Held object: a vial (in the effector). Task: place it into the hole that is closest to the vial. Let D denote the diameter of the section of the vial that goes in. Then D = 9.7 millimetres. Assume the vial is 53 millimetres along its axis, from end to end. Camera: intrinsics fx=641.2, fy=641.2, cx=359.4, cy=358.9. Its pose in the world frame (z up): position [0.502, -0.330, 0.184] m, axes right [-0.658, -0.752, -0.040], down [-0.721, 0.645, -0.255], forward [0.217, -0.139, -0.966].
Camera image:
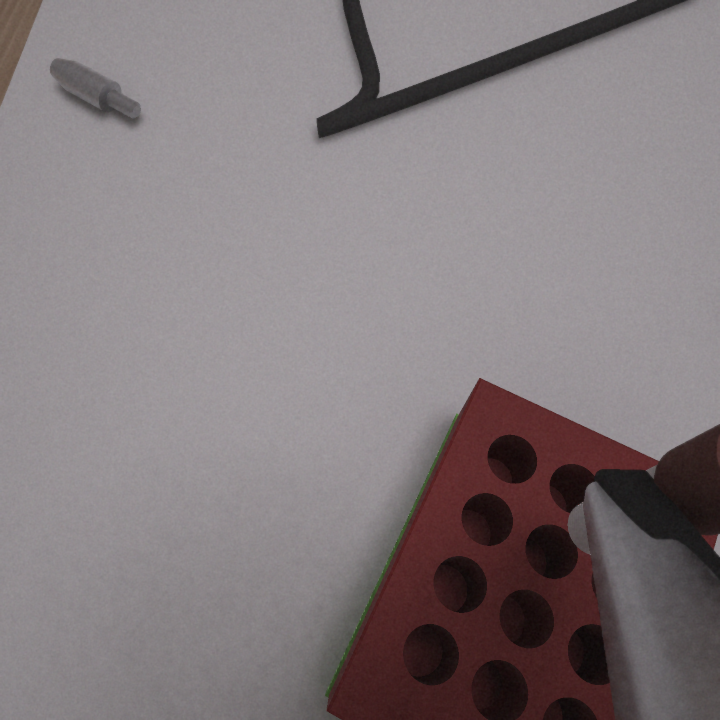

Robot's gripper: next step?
Move the vial 1 mm toward the bottom of the picture. Then slide it straight in.
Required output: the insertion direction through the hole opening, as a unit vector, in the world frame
[-0.06, 0.14, -0.99]
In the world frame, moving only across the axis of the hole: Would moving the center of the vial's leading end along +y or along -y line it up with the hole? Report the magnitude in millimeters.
1 mm +y
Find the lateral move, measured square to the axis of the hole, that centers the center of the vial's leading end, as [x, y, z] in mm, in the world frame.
[-1.1, 0.9, 0.2]
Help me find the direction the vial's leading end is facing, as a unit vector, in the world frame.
[-0.06, 0.14, -0.99]
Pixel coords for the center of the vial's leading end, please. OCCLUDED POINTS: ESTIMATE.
[592, 528]
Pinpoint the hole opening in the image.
[551, 551]
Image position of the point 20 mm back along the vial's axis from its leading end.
[639, 511]
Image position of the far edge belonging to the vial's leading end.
[613, 521]
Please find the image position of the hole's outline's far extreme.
[575, 542]
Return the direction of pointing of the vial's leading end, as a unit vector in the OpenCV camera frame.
[-0.03, 0.38, 0.92]
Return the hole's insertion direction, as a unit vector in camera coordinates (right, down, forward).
[-0.03, 0.38, 0.92]
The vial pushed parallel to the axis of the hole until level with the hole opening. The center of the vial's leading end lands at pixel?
[550, 544]
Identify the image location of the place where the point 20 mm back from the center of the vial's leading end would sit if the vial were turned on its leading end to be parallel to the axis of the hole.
[639, 511]
